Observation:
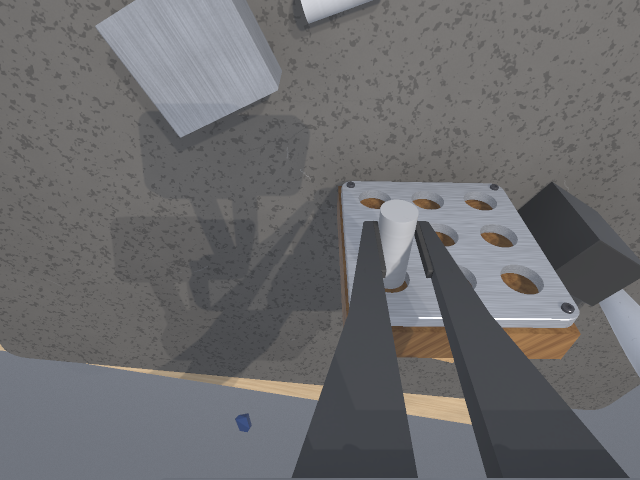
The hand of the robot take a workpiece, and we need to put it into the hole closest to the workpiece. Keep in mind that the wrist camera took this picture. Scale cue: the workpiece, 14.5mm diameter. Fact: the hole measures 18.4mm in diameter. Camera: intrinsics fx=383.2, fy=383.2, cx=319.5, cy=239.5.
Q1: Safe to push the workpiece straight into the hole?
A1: Yes. It's lined up and straight, so guide it straight in.

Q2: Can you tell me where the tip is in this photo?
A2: (388, 276)

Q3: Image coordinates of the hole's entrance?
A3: (389, 277)

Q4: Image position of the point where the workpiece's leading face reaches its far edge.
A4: (390, 265)

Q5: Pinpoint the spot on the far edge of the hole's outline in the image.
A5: (391, 263)

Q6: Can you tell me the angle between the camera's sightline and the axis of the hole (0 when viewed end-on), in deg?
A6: 44

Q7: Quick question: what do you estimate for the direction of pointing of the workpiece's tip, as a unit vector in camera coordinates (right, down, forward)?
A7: [0.00, 0.75, 0.66]

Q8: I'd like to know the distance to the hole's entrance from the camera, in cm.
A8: 17.6 cm

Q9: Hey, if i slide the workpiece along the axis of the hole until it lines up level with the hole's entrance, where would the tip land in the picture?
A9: (387, 278)

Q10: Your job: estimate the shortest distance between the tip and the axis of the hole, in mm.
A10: 1.4
